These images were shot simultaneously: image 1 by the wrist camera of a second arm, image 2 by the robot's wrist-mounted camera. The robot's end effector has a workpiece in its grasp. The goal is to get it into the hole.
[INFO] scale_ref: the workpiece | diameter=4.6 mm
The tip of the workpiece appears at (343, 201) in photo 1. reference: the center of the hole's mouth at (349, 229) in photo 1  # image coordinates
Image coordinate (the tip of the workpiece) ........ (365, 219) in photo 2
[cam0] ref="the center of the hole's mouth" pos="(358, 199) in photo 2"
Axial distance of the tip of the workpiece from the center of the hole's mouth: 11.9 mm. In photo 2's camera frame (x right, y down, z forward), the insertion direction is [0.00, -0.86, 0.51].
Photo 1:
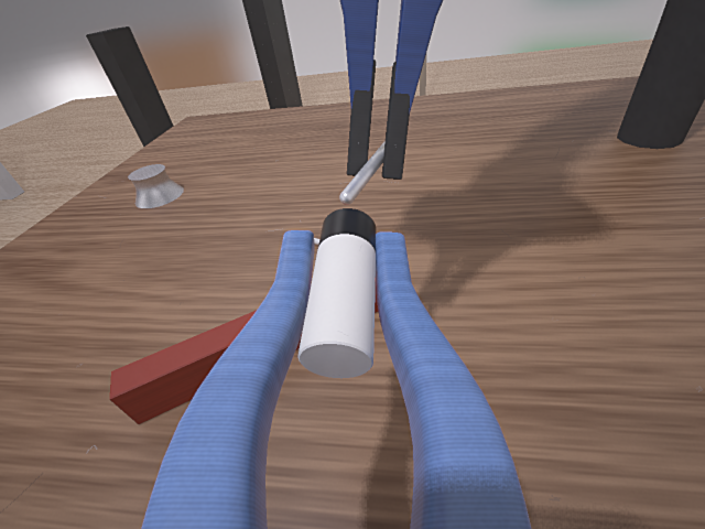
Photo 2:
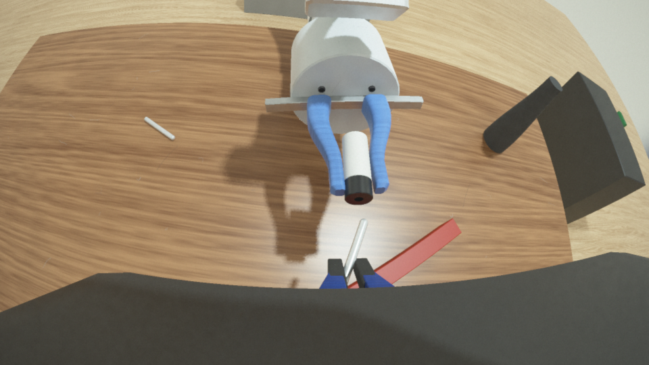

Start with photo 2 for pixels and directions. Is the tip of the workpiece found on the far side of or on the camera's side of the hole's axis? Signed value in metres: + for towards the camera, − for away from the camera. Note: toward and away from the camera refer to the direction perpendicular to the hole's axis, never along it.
0.0003
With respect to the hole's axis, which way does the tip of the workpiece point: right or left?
Right
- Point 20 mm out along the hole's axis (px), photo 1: (353, 188)
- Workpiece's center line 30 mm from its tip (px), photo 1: (377, 159)
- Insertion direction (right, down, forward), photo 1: [-0.06, 0.73, -0.68]
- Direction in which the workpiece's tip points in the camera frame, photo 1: [-0.40, 0.64, -0.65]
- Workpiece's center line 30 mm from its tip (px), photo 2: (346, 272)
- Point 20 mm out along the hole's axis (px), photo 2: (360, 234)
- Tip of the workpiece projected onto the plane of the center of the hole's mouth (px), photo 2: (363, 198)
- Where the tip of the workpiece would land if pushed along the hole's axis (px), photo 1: (340, 226)
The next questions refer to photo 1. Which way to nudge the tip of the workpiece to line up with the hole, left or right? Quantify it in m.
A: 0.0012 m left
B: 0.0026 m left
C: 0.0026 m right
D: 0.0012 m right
C
